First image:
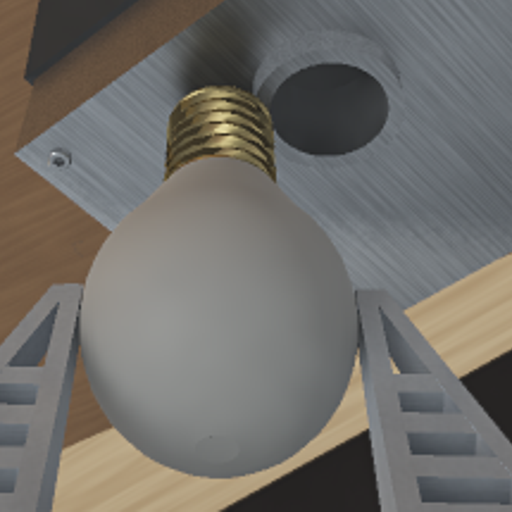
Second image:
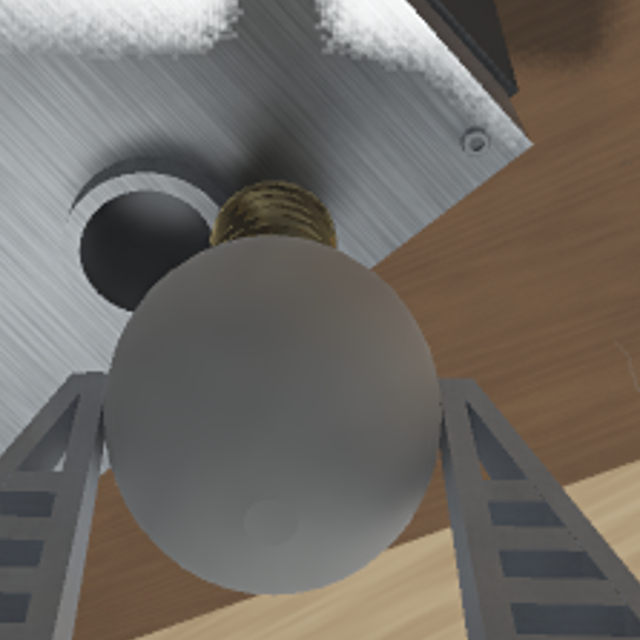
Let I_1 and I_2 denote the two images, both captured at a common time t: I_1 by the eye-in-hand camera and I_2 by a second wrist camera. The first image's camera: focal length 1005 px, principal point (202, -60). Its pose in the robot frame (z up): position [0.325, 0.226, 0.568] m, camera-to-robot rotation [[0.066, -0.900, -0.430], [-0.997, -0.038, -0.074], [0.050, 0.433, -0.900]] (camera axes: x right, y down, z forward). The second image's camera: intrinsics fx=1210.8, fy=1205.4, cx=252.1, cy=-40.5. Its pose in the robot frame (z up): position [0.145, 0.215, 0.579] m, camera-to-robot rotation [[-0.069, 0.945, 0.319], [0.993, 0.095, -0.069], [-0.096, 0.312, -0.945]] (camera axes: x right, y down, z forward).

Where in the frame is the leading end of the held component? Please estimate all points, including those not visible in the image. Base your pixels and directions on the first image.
(220, 125)
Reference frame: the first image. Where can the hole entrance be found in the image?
(329, 111)
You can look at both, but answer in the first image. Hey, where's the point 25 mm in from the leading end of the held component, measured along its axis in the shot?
(219, 244)
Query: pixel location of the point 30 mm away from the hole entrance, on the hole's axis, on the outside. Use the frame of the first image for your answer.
(349, 258)
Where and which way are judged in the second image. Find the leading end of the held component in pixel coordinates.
(273, 235)
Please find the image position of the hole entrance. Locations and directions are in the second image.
(148, 253)
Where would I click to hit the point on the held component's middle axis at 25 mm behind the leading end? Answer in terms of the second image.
(272, 338)
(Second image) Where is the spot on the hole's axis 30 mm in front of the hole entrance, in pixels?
(119, 384)
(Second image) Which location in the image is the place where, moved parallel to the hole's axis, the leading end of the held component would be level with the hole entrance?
(274, 234)
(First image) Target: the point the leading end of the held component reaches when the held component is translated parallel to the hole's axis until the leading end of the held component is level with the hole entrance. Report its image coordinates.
(220, 124)
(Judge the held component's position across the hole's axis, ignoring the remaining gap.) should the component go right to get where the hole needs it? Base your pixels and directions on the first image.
yes
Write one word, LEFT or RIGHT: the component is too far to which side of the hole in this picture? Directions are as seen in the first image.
LEFT
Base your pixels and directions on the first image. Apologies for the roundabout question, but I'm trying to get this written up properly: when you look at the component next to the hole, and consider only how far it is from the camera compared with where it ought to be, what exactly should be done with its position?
Move it closer to the camera
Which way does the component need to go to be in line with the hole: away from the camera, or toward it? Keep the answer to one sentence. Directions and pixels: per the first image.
It needs to go toward the camera.
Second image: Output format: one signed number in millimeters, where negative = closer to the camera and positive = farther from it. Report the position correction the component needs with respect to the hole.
5
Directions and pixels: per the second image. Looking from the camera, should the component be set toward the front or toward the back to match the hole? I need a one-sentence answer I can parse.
It should be set toward the back.
